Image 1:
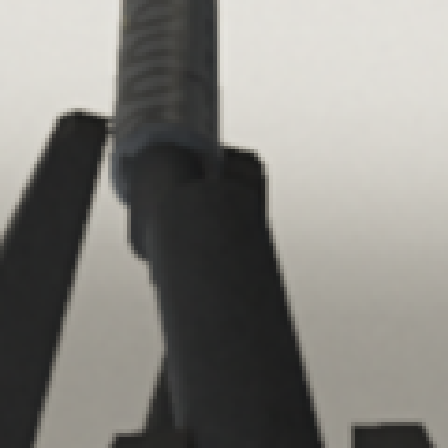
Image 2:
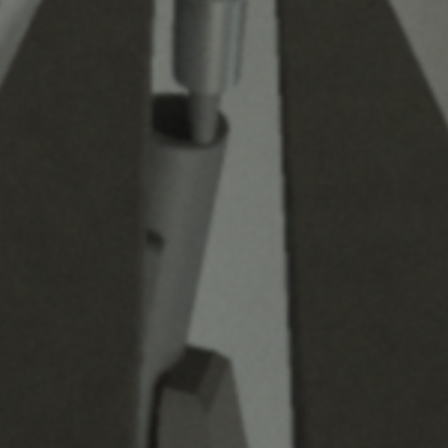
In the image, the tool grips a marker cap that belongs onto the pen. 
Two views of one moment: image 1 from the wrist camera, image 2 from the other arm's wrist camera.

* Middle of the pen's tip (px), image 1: x=162, y=278
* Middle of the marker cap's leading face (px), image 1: x=207, y=229
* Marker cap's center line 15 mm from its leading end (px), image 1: x=228, y=333
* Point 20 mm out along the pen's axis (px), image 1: x=159, y=408
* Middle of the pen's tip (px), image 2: x=202, y=137
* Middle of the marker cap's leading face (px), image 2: x=180, y=118
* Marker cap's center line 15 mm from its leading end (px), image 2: x=157, y=236
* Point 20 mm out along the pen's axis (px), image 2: x=194, y=296
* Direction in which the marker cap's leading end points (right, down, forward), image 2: [0.17, -0.91, -0.38]
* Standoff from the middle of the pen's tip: 0.0030 m
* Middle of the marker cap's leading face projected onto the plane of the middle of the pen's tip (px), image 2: x=181, y=94
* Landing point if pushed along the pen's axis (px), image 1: x=207, y=212

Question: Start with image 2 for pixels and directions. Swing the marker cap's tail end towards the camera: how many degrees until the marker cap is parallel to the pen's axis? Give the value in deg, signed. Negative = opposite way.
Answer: -2

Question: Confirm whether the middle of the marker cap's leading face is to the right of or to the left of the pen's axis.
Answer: Left

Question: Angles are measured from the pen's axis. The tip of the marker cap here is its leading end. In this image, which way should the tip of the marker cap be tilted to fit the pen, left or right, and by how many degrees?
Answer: Left, 7 degrees

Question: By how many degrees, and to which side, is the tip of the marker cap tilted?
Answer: 7° to the right

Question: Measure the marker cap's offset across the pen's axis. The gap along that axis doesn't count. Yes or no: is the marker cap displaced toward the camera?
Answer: No

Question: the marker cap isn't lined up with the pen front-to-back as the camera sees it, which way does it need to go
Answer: forward, toward the camera
